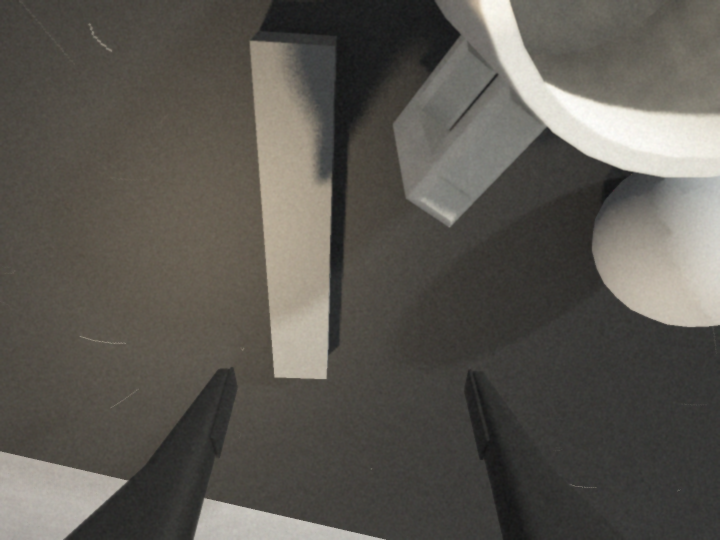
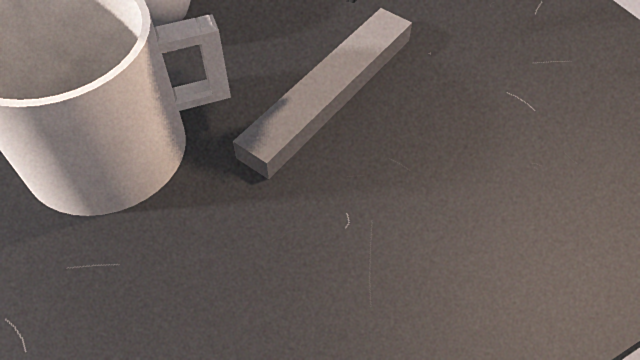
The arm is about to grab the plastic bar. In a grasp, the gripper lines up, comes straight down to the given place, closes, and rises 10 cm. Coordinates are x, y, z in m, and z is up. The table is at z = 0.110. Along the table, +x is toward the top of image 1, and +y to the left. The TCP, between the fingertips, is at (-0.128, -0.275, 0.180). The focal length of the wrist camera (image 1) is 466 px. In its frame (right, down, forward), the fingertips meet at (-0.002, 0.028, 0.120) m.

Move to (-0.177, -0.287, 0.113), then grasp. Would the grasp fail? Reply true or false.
true
